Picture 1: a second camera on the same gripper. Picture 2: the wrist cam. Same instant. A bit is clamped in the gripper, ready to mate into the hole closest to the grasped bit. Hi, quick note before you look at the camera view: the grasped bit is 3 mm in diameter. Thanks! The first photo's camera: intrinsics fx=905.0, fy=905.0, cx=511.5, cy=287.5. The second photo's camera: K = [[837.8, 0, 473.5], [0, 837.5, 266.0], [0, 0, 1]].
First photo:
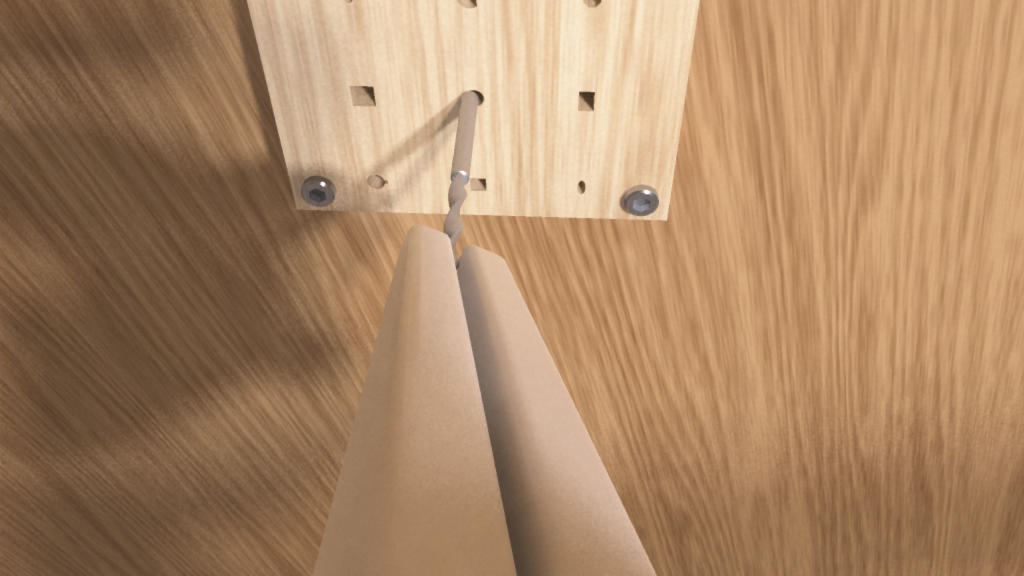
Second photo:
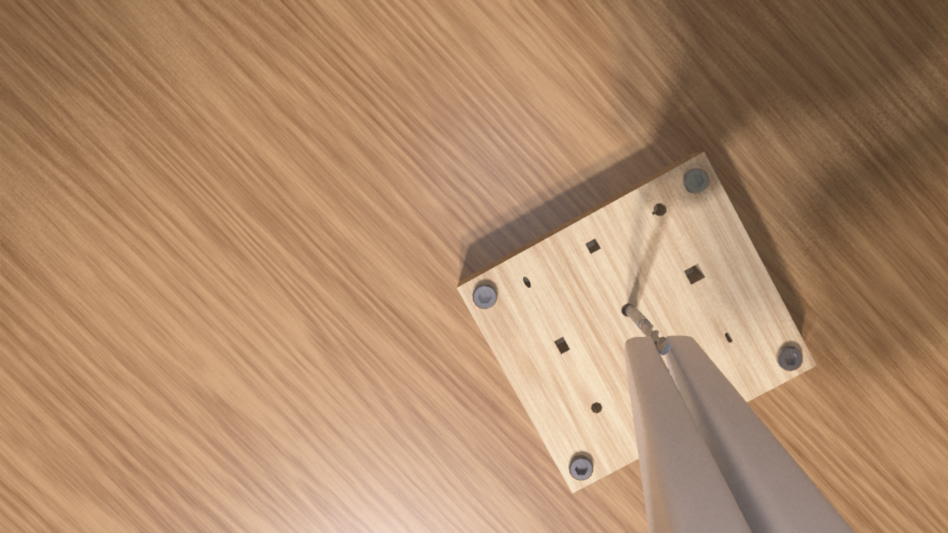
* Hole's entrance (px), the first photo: (474, 98)
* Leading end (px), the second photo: (631, 310)
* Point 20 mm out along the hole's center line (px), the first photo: (463, 169)
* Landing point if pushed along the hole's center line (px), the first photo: (470, 96)
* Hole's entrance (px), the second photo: (627, 310)
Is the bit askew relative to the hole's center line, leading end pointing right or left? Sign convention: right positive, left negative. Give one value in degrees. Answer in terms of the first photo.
-1
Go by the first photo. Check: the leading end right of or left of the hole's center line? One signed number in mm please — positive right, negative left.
-0.7
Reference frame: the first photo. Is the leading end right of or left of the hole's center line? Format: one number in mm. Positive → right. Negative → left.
-0.7
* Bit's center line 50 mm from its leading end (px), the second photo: (666, 349)
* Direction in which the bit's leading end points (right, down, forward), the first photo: [0.04, -0.72, 0.69]
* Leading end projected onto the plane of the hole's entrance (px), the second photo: (630, 310)
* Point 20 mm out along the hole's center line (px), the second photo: (641, 323)
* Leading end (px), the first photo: (470, 97)
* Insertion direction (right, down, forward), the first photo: [0.06, -0.72, 0.70]
